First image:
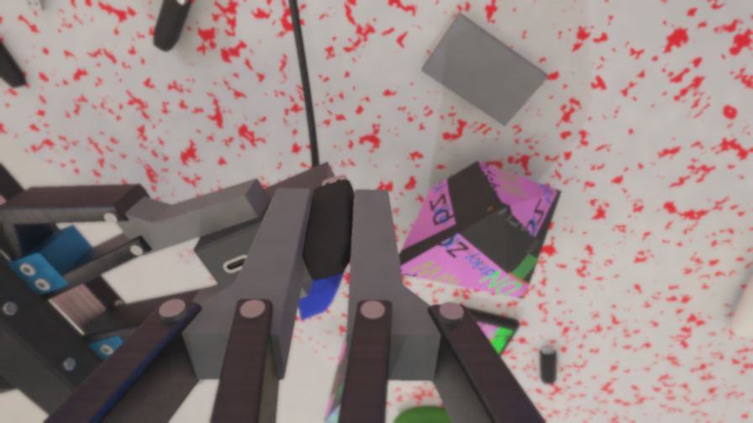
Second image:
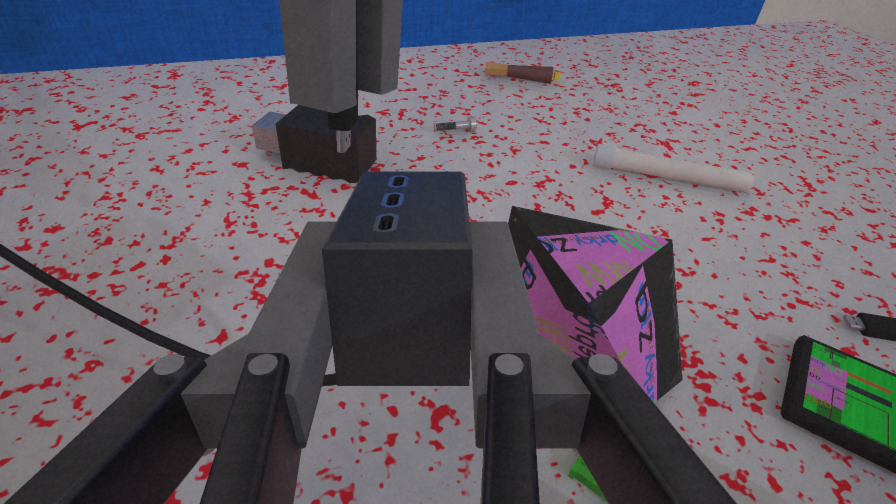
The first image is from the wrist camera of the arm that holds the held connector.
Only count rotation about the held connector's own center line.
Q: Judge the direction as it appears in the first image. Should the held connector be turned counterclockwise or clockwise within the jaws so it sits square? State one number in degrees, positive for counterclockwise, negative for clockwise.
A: -19

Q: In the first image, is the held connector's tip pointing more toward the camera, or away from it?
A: away
